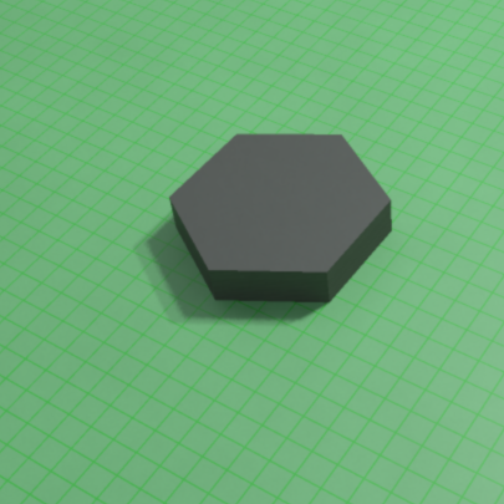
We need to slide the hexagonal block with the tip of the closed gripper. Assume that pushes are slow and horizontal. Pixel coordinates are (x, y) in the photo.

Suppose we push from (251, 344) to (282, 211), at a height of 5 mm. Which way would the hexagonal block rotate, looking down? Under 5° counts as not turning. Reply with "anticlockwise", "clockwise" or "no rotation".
no rotation
